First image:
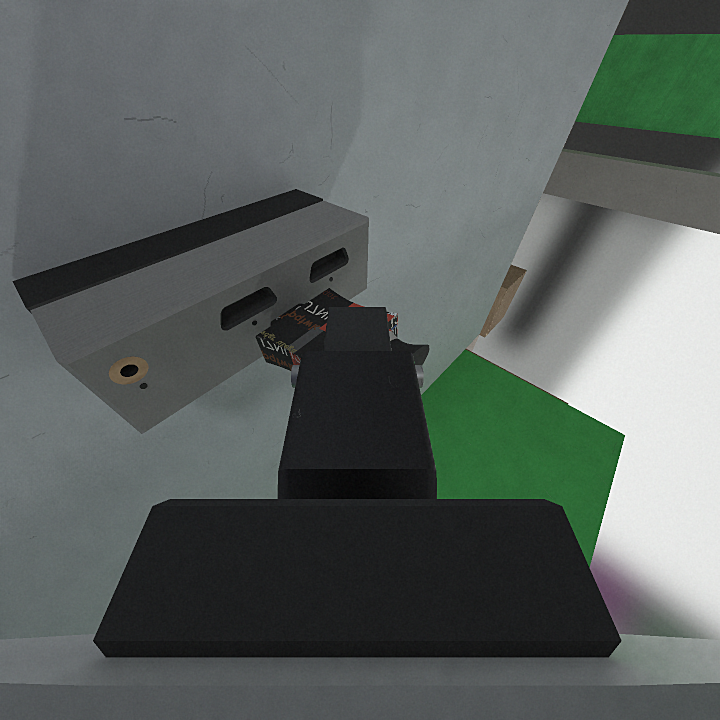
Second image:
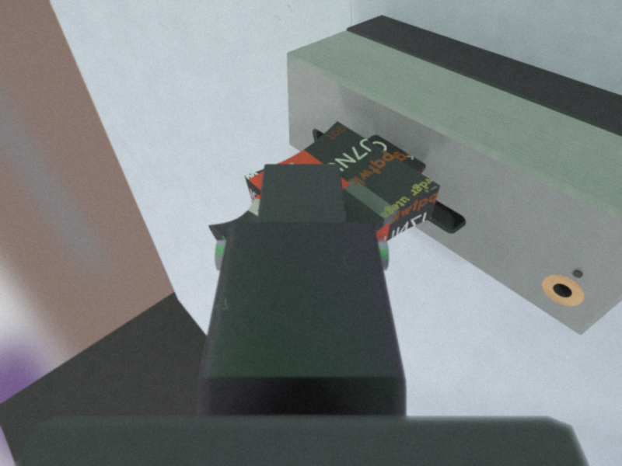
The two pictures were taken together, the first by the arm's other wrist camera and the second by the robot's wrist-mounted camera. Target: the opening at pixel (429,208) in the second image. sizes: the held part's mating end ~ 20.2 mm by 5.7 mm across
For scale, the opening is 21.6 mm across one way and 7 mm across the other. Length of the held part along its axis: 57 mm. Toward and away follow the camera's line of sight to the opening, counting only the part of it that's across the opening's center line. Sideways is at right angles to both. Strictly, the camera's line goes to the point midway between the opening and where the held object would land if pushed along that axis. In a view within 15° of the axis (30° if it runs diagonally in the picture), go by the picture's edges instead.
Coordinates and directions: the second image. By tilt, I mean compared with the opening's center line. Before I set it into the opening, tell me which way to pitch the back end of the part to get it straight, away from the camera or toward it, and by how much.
Toward the camera by 7°

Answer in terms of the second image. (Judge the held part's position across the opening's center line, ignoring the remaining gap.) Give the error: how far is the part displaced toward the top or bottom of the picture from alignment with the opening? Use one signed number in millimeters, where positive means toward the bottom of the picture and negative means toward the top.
-18.2 mm

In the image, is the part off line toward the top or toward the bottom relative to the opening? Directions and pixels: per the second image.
Toward the top
